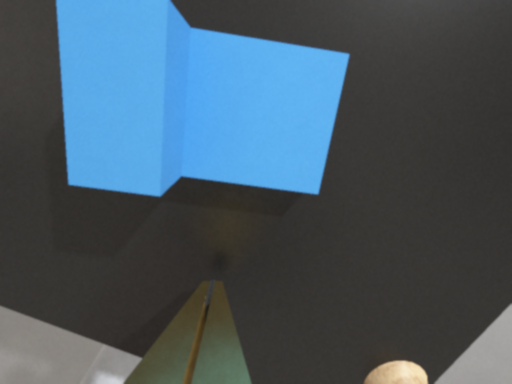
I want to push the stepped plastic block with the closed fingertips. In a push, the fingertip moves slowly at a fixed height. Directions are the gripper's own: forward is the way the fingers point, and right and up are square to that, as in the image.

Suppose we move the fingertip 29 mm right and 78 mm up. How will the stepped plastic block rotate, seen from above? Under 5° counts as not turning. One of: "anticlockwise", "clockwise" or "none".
anticlockwise
